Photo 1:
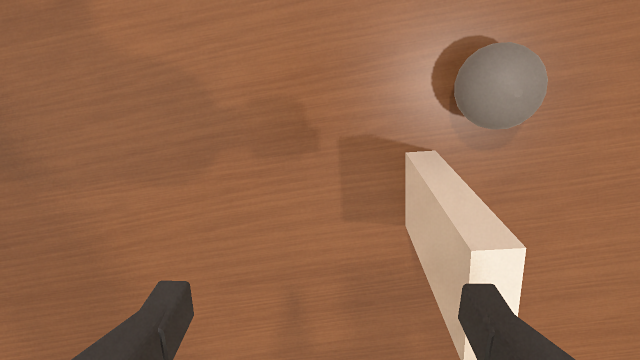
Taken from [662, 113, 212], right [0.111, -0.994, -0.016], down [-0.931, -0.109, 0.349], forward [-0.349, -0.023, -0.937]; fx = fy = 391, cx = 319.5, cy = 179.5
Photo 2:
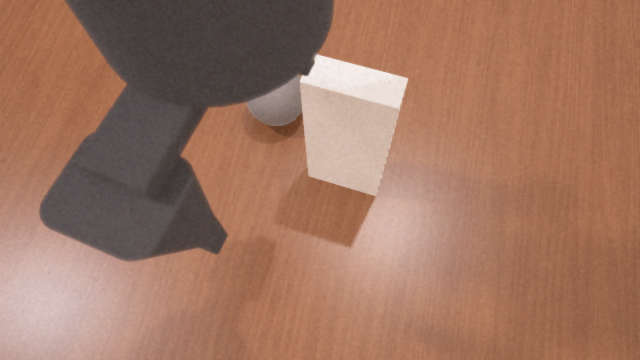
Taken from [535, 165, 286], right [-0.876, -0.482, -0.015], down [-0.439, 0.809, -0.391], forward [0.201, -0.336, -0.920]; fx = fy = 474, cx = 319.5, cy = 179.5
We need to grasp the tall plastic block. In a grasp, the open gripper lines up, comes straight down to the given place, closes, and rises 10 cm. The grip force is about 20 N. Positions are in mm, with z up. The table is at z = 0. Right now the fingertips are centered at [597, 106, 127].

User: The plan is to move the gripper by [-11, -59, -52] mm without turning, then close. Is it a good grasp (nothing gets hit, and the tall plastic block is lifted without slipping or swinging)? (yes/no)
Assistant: yes

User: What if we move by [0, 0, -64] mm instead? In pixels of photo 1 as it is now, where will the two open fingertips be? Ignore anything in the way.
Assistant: [242, 201] and [410, 202]

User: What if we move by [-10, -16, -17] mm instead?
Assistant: [260, 296] and [485, 298]

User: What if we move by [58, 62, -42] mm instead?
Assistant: [33, 38] and [259, 38]

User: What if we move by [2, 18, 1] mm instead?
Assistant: [121, 286] and [393, 289]

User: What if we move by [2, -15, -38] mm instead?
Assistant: [269, 231] and [468, 233]

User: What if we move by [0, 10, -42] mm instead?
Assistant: [201, 222] and [394, 224]

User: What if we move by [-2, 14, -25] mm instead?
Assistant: [175, 252] and [391, 253]
